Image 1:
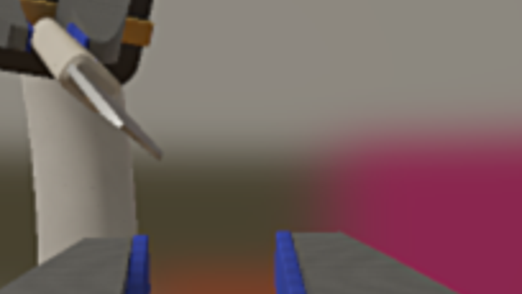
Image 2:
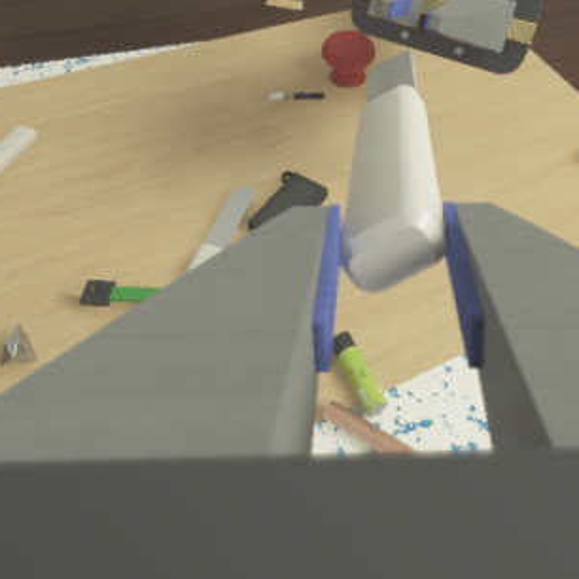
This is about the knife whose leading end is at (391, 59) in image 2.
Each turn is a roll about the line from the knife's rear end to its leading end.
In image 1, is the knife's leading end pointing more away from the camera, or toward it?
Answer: toward
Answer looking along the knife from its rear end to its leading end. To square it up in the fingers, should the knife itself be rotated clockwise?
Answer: yes
